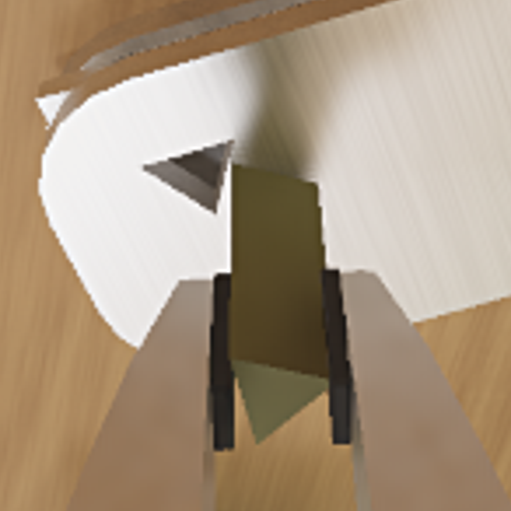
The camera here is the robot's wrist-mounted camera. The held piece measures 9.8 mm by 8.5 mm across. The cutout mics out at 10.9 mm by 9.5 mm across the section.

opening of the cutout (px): [196, 174]
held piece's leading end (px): [268, 194]
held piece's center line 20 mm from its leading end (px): [271, 310]
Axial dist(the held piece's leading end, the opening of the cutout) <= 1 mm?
yes
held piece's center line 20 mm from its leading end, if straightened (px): [276, 336]
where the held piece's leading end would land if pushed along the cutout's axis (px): [267, 189]
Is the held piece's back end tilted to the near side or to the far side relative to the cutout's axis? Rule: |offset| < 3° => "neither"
near side
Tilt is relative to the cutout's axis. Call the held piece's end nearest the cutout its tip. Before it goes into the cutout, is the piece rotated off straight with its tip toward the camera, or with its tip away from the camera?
It's rotated with its tip away from the camera.
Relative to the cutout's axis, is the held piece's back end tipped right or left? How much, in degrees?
1° left
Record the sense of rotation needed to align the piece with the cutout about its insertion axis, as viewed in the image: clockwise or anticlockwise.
anticlockwise
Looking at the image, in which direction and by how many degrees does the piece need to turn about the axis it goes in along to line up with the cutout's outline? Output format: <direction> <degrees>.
counterclockwise 35
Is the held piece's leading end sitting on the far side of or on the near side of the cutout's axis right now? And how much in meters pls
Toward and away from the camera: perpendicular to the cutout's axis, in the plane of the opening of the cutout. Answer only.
0.0026 m to the far side
